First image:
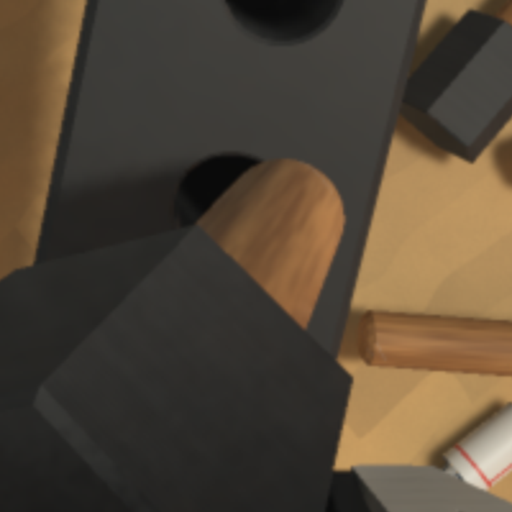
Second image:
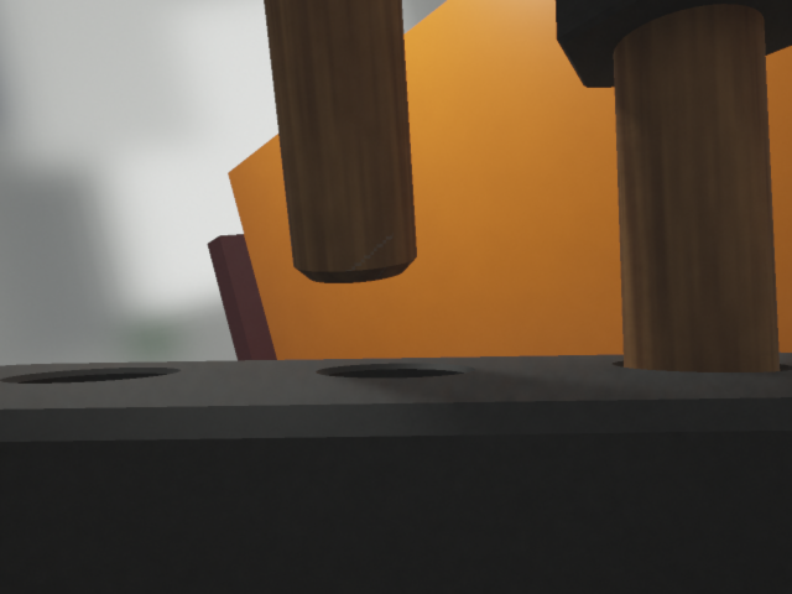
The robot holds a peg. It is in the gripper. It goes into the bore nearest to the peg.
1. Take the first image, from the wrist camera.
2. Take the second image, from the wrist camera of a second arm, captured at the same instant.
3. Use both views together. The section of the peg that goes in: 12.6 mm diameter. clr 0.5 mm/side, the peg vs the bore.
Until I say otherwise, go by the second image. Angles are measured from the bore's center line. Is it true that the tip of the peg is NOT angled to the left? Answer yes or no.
yes
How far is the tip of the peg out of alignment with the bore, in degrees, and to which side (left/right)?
4 degrees, right
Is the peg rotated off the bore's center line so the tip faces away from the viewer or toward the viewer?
Away
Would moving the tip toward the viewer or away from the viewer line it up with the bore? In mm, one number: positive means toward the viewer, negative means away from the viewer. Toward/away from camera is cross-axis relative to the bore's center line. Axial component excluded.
4.9
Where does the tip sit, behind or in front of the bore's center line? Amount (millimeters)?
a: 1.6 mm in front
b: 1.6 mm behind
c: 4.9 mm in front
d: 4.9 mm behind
d
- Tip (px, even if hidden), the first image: (286, 212)
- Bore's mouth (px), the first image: (230, 210)
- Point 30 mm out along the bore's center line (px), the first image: (256, 309)
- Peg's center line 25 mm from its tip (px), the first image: (251, 268)
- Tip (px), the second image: (356, 273)
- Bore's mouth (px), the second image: (395, 369)
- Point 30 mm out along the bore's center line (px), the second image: (390, 53)
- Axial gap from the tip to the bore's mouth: 9.4 mm
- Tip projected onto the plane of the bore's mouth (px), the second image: (358, 365)
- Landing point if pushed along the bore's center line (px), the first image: (276, 188)
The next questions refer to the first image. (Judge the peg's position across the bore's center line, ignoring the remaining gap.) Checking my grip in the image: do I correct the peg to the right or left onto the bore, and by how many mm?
Left, 6.0 mm
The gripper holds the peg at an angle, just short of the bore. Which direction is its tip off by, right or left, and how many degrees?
Right, 12 degrees
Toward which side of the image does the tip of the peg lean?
Right
